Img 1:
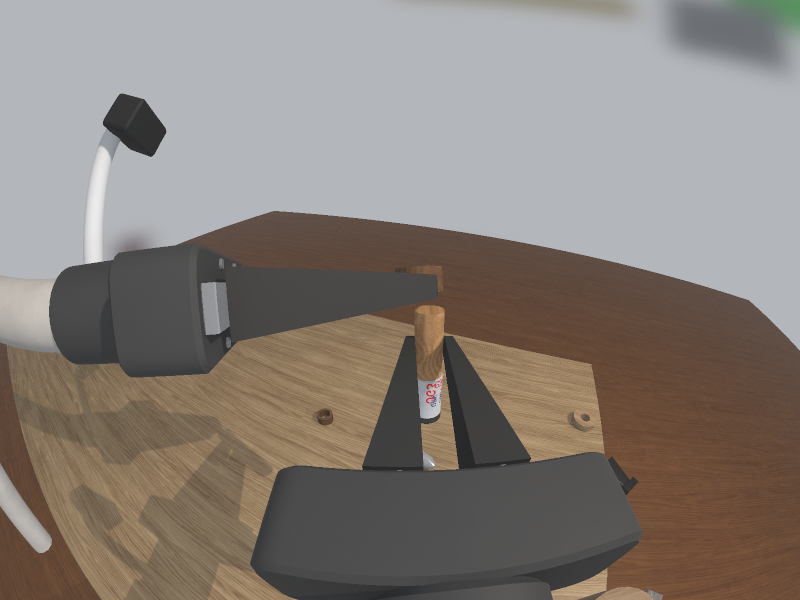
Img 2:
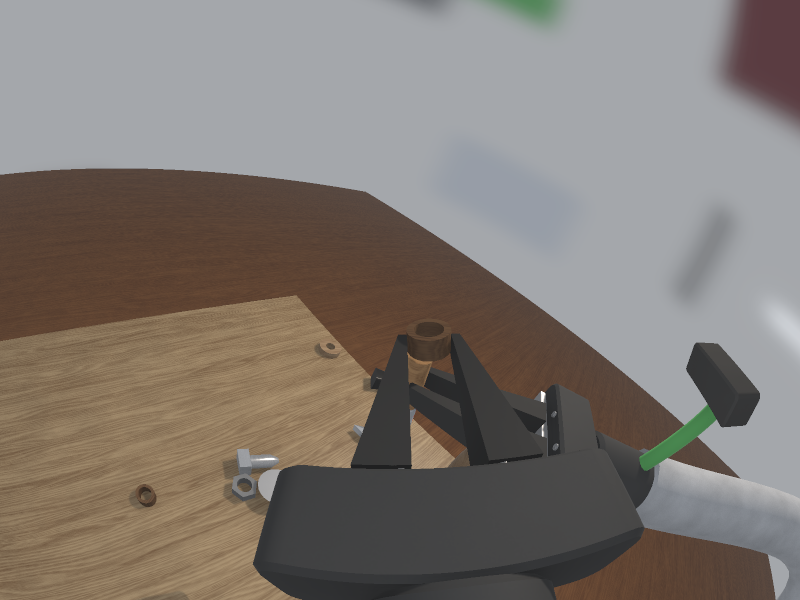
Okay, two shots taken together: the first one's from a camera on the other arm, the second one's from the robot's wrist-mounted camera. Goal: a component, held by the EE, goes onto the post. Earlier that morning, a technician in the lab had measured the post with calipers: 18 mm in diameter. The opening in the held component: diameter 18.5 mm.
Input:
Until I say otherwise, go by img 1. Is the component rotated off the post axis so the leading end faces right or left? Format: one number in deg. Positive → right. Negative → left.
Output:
4
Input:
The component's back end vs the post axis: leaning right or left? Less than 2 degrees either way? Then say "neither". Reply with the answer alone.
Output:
Left
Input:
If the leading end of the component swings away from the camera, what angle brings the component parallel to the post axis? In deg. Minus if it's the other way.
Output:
16
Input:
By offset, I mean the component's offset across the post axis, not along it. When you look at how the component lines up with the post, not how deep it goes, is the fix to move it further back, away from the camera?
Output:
Yes
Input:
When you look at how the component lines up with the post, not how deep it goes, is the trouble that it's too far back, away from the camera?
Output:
No
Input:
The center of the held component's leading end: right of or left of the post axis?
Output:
Left
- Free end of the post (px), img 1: (429, 309)
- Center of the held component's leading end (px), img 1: (419, 293)
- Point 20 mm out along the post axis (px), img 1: (430, 277)
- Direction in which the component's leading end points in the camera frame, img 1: [0.05, 1.00, 0.01]
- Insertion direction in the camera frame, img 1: [0.00, 0.96, 0.28]
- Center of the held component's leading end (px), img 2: (429, 349)
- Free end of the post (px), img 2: (420, 355)
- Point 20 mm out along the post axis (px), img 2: (428, 331)
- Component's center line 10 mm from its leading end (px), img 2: (428, 335)
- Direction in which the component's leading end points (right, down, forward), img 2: [0.05, 0.92, 0.40]
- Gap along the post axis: 11.6 mm
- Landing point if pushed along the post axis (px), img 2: (424, 363)
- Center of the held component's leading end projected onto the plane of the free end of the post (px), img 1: (419, 312)
